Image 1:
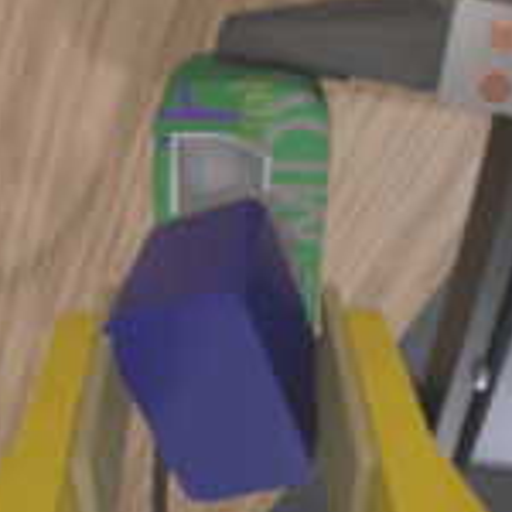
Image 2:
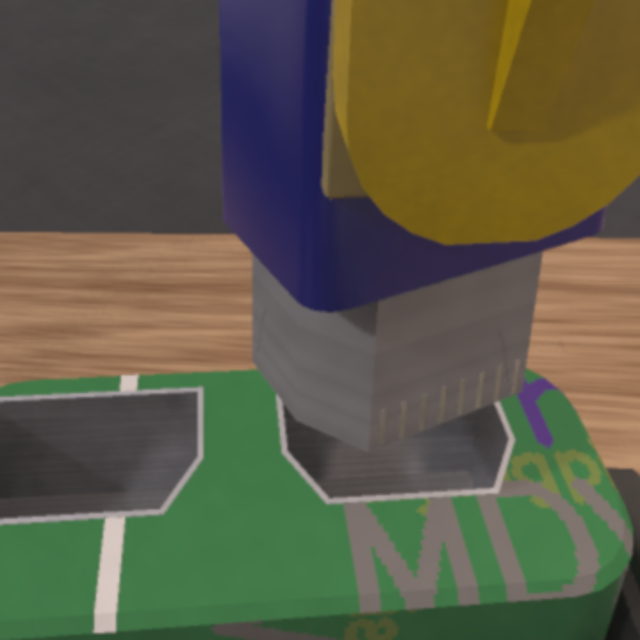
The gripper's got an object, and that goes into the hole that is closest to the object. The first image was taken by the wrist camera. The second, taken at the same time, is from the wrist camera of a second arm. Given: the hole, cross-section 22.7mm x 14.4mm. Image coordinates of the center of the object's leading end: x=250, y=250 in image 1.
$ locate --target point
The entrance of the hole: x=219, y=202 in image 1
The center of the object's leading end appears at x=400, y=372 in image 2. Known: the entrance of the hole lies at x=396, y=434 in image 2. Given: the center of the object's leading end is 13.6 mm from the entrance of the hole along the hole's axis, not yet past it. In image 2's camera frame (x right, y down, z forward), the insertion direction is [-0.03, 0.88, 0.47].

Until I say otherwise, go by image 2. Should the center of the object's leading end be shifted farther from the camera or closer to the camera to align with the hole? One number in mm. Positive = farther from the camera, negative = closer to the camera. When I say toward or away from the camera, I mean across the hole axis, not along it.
5.7

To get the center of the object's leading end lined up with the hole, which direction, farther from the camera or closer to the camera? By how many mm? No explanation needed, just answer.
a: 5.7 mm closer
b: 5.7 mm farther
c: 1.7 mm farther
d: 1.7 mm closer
b

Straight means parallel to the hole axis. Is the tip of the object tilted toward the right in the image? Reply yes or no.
yes

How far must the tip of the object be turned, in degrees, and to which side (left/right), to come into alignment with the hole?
1.6 degrees, left

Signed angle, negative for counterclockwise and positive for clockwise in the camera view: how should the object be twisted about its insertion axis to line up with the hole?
22.2°

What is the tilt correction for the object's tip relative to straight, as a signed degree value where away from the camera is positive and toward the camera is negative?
+5.1°
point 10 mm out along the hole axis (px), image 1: x=216, y=227
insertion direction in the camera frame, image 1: [0.00, -0.56, 0.83]
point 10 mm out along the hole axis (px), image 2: x=405, y=359
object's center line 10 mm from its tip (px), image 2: x=407, y=276
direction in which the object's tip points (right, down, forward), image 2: [-0.02, 0.92, 0.38]
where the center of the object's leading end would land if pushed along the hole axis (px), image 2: x=387, y=478
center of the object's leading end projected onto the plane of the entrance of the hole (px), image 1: x=251, y=214
